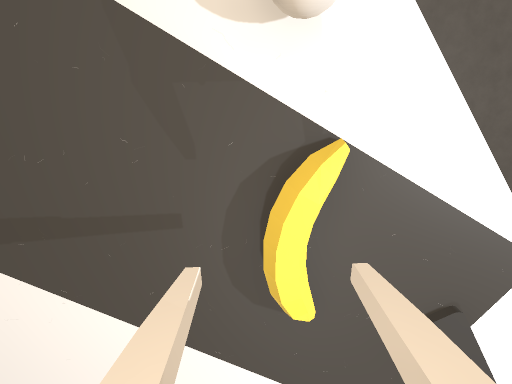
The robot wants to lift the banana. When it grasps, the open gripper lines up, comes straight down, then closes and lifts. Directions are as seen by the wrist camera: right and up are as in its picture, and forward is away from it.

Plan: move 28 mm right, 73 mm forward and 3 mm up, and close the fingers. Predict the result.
It's held firmly, and lifts cleanly.

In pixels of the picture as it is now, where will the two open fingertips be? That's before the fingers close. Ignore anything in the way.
(254, 242) and (352, 240)

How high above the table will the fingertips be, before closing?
10 mm
